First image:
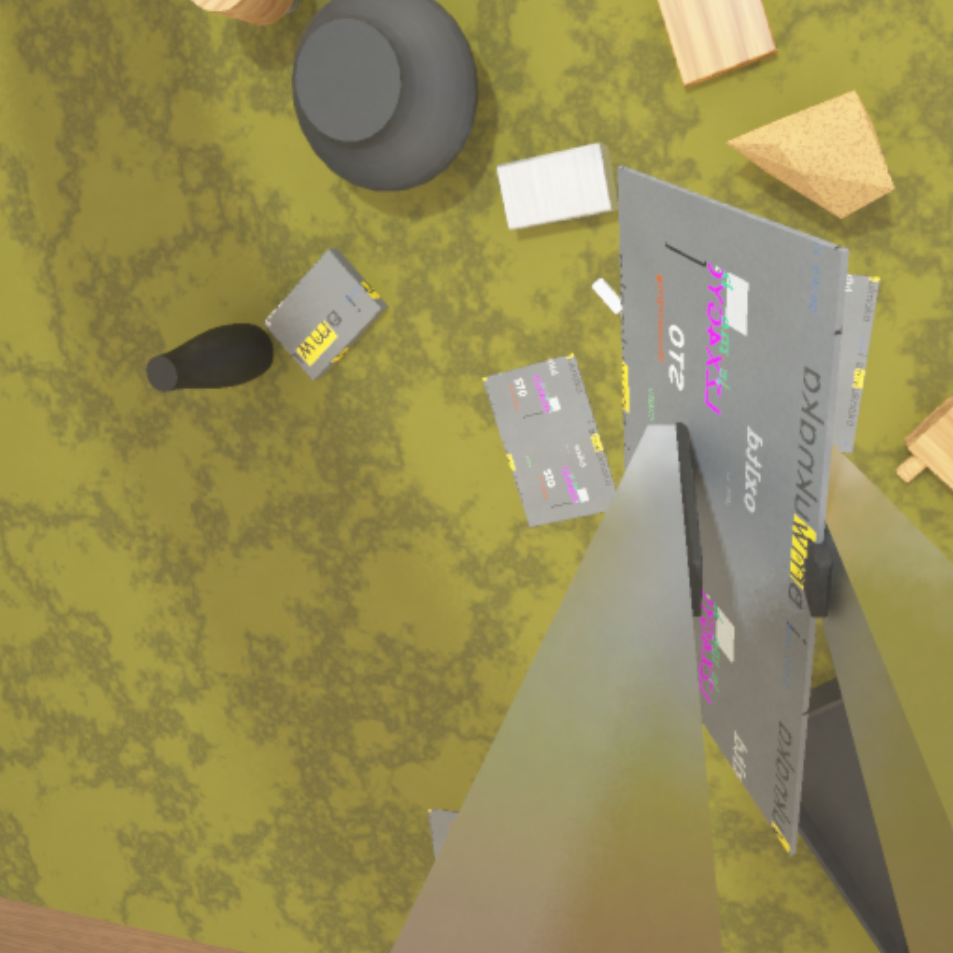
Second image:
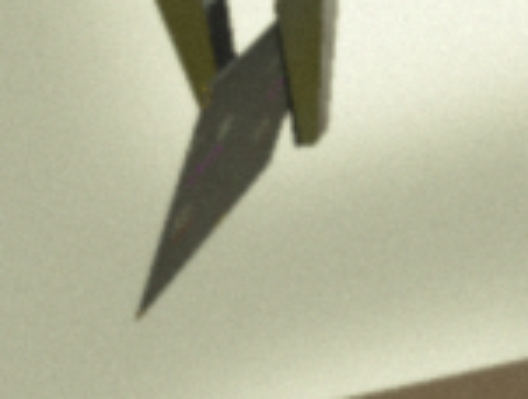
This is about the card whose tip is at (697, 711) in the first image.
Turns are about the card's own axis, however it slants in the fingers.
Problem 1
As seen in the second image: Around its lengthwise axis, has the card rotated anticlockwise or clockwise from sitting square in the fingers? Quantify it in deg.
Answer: clockwise, 25 deg
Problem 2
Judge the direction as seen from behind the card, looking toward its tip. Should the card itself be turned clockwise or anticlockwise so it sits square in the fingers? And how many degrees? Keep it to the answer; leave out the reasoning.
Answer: clockwise, 25 deg
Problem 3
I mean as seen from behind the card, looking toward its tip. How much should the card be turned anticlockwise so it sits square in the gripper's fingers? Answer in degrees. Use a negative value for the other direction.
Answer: -25
